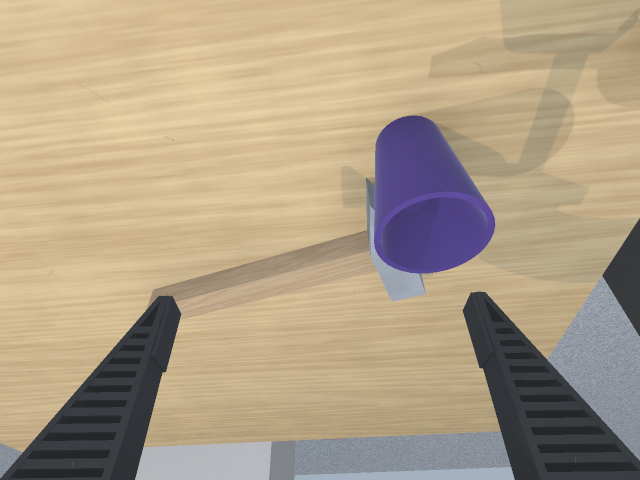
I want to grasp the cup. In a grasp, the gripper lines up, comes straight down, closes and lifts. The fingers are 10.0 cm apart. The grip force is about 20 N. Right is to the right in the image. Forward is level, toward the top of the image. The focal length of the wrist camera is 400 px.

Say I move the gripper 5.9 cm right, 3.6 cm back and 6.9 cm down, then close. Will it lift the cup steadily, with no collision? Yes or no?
Yes

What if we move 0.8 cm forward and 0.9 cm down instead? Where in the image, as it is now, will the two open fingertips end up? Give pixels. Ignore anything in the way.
(177, 270) and (466, 267)

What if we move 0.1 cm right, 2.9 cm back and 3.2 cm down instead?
(212, 281) and (431, 278)

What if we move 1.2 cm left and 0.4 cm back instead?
(147, 311) and (429, 307)

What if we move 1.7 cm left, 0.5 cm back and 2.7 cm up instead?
(105, 387) and (429, 383)

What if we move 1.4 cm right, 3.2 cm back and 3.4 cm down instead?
(243, 281) and (459, 279)

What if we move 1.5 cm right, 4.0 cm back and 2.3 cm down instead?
(245, 310) and (463, 308)

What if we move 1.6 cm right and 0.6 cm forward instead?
(219, 294) and (517, 290)
